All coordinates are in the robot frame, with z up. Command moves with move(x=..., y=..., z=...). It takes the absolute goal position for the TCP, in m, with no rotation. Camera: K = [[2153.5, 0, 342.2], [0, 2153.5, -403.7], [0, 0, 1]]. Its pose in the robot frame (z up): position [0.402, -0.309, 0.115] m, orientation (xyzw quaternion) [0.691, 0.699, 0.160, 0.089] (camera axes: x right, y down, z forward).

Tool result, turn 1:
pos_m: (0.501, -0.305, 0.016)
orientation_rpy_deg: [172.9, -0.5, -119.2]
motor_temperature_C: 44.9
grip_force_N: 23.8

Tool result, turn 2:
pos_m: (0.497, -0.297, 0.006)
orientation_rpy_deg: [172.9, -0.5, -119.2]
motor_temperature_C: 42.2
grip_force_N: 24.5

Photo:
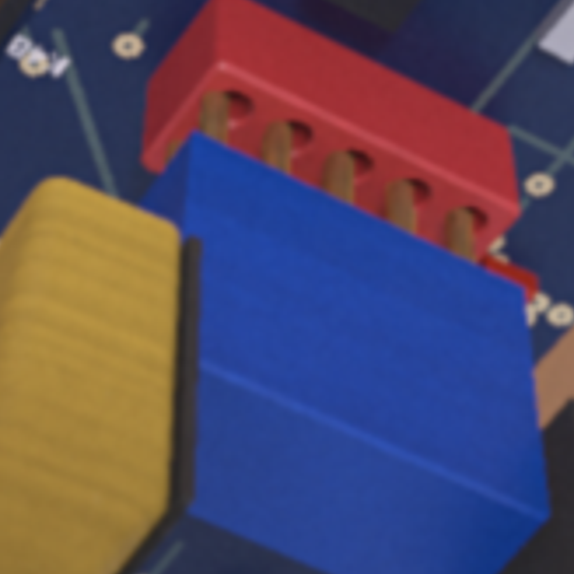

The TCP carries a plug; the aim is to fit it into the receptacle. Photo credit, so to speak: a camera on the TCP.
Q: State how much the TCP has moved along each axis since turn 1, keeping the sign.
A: (-0.004, 0.008, -0.010)
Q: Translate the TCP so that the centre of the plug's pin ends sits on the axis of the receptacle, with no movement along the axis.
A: move(x=0.498, y=-0.296, z=0.006)
